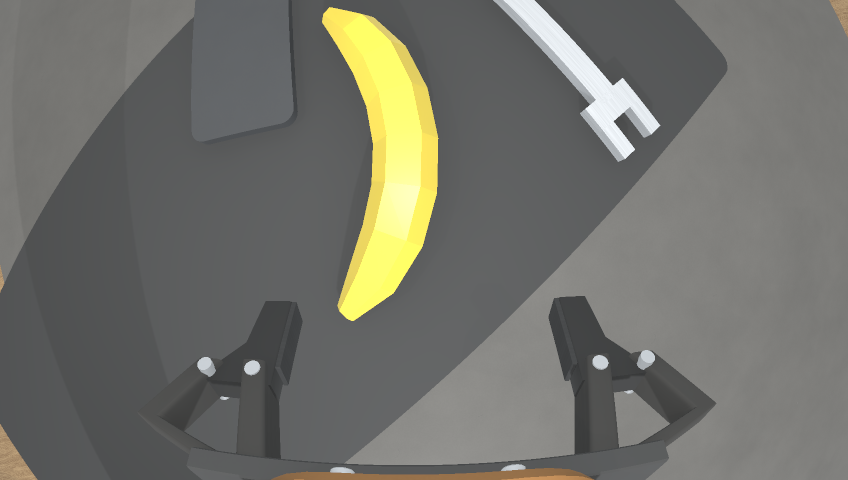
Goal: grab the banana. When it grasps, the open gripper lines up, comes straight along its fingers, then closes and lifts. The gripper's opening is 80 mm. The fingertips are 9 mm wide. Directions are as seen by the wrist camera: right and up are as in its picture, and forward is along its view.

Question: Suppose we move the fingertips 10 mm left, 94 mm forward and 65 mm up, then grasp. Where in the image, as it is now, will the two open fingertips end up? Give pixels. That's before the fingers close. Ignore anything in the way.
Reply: (332, 162) and (480, 159)

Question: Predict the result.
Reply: It's held firmly, and lifts cleanly.

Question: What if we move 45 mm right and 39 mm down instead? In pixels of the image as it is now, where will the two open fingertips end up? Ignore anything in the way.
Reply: (441, 426) and (659, 405)

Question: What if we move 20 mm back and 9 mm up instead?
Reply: (278, 292) and (572, 287)

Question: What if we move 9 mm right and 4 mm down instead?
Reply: (327, 324) and (576, 318)

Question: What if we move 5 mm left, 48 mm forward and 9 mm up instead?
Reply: (319, 273) and (506, 270)

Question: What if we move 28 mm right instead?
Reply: (387, 313) and (628, 303)

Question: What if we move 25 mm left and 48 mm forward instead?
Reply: (277, 291) and (461, 290)

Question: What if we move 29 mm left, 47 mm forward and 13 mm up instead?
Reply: (266, 263) and (450, 261)

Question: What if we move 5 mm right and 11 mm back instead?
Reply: (306, 317) and (577, 312)
